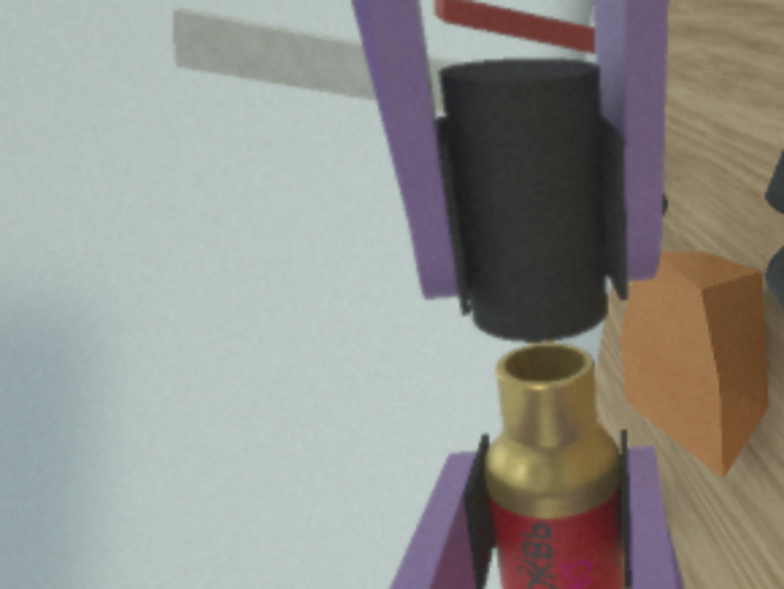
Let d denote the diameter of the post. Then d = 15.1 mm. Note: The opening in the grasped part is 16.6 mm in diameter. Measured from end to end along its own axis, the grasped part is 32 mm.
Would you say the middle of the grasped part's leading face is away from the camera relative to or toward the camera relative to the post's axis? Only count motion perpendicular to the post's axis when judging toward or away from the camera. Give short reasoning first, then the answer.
Leading end at [540, 314], post at [544, 363]
Gap along the axis ≈ 9.0 mm
Pushed straight on, it lands at [545, 370]
Its miss has a component of 7.2 px toward the camera
Scale that way ≈ 3.05 px/mm
Offset = 7.2 / 3.05 = 2.4 mm
So: Toward

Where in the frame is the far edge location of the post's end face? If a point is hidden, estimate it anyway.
[543, 341]

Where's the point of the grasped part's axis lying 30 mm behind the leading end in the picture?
[521, 85]

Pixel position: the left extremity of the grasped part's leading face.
[472, 318]

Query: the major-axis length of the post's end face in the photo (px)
99 px

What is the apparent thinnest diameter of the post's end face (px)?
45 px

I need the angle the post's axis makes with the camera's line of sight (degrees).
63°

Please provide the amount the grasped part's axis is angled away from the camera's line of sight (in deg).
67°

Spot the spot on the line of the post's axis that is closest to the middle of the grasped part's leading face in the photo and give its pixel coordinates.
[540, 307]

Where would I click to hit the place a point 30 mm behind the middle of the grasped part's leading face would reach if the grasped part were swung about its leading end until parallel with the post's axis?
[521, 85]

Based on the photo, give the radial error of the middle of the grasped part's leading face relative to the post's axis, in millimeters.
2.4 mm
